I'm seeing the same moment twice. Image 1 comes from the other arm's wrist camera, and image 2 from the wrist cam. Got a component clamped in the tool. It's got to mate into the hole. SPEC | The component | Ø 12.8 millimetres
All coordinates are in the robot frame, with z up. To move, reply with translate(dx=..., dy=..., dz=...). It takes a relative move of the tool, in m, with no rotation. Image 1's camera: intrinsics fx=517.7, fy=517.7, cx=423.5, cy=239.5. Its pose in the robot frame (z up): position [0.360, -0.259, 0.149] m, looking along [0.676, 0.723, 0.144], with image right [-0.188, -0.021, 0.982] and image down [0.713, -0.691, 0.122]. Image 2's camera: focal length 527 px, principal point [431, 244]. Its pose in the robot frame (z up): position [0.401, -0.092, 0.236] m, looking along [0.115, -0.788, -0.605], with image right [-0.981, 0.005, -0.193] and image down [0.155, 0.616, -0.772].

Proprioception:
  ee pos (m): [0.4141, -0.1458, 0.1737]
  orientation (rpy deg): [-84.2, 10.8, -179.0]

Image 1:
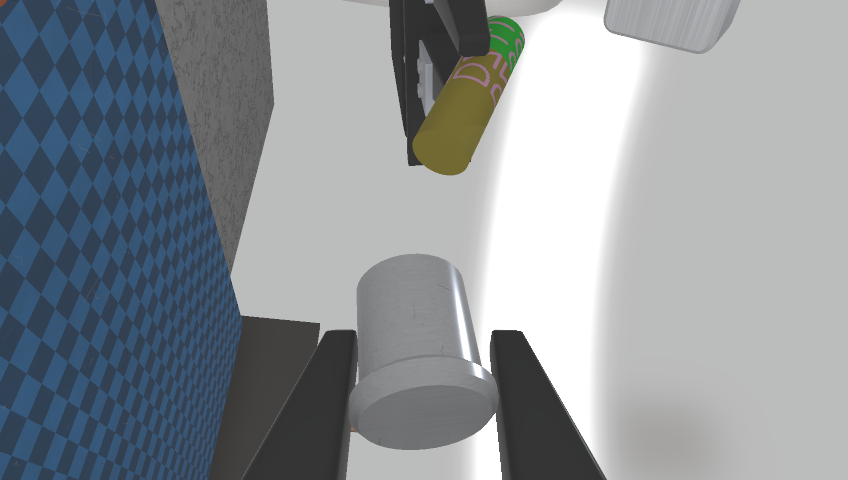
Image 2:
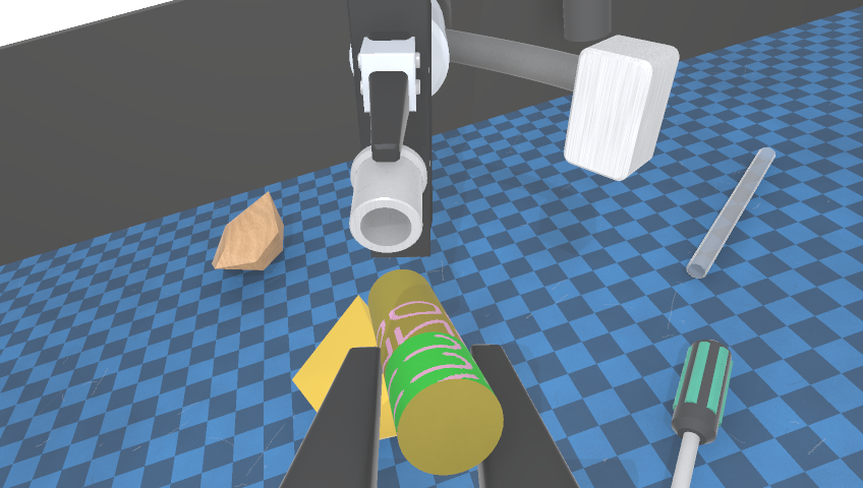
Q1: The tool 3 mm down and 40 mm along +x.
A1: translate(dx=0.0400, dy=0.0000, dz=-0.0030)

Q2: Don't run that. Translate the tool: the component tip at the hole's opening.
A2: translate(dx=0.0065, dy=-0.0331, dz=-0.0054)
